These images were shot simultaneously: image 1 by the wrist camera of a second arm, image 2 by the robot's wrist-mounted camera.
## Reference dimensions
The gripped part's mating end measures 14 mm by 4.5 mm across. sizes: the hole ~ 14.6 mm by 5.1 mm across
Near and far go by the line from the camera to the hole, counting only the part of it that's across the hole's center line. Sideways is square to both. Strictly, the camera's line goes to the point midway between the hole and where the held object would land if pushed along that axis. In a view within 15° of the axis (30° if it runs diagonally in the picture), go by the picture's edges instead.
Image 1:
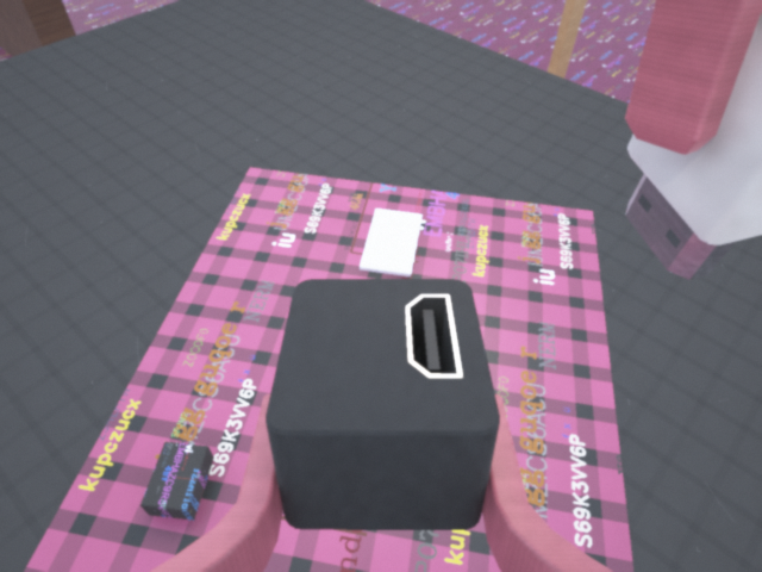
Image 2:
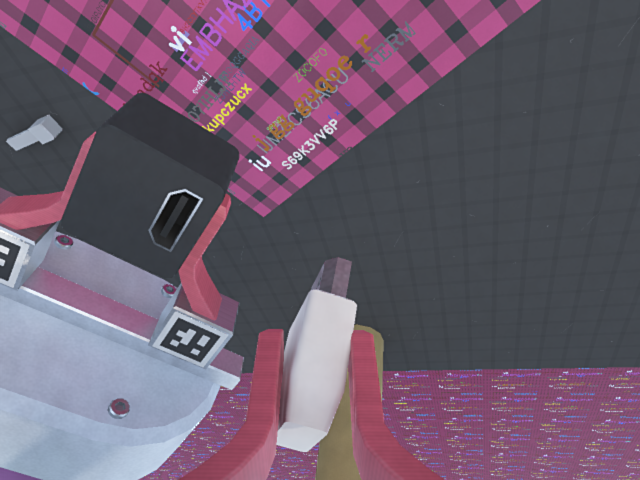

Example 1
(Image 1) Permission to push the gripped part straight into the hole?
No. Swing the gripped part's back end 7 deg to the left and 16 deg further from the camera, pivoting on its tip. Twist it 17 deg clockwise, as seen from its back end. Move the gripped part 24.7 mm to the left and 20.7 mm nearer to the camera. Then slide it straight in.
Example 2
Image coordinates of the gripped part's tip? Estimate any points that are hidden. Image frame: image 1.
(659, 239)
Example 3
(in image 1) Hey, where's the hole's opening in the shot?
(431, 332)
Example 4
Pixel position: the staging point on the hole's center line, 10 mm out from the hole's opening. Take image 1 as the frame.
(436, 265)
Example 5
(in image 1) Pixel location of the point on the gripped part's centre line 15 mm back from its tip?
(718, 148)
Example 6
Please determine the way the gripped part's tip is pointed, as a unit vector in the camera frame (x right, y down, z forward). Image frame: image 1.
[-0.01, 0.58, 0.81]
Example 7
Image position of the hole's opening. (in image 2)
(172, 219)
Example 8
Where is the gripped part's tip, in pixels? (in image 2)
(329, 276)
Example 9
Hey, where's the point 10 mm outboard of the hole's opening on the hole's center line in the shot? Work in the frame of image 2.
(157, 249)
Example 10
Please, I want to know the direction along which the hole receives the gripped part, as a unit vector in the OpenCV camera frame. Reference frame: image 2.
[0.02, -0.58, 0.81]
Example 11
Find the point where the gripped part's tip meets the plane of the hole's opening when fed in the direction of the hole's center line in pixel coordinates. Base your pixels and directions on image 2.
(329, 254)
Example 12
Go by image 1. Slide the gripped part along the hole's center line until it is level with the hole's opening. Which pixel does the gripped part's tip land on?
(643, 283)
